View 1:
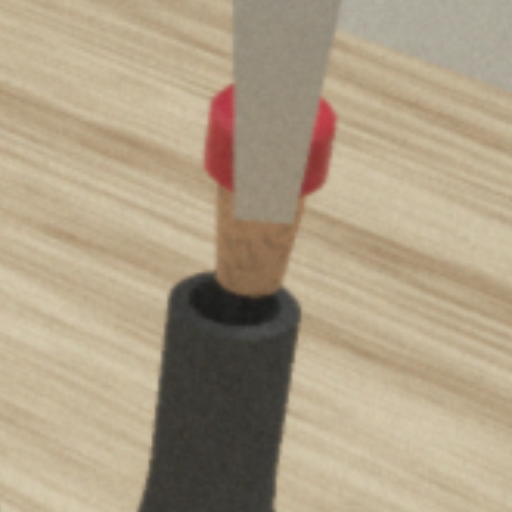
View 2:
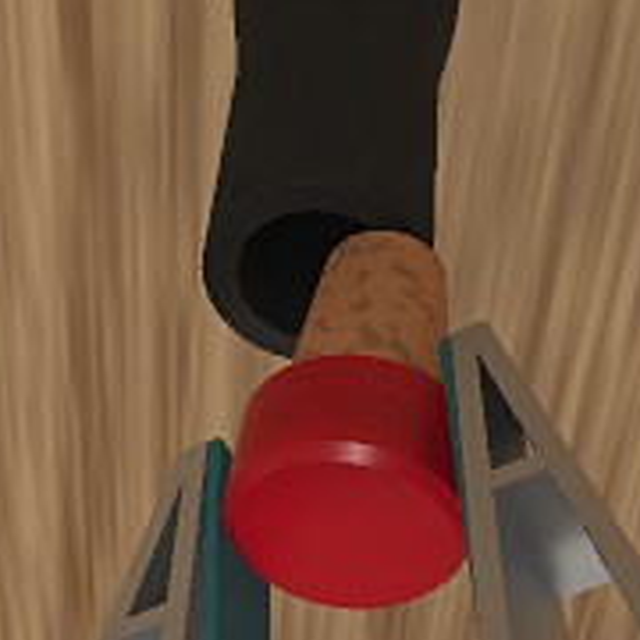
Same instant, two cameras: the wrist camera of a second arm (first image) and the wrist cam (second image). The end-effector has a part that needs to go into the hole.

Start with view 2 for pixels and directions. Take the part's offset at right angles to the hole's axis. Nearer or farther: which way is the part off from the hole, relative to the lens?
Nearer

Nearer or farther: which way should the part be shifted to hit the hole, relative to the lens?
Farther

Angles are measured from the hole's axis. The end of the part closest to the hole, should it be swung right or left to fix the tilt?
It should be swung left.

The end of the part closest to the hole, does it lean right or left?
It leans right.

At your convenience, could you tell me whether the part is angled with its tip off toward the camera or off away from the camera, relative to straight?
Toward

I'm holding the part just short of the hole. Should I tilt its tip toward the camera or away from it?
Away from the camera.

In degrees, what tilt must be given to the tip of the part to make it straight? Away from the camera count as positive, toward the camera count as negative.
+3°

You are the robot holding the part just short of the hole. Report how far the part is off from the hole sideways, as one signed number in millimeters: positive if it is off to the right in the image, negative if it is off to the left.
+6.0 mm

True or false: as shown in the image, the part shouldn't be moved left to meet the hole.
False

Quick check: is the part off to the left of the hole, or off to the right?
It's off to the right.
